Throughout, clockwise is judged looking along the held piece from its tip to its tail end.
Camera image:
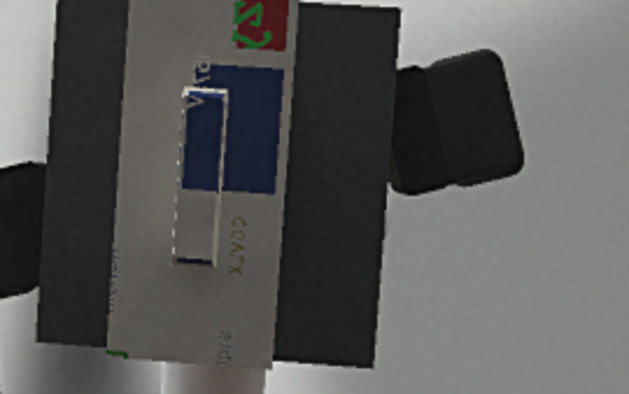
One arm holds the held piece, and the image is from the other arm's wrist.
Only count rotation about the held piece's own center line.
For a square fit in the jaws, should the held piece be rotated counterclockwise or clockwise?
Counterclockwise
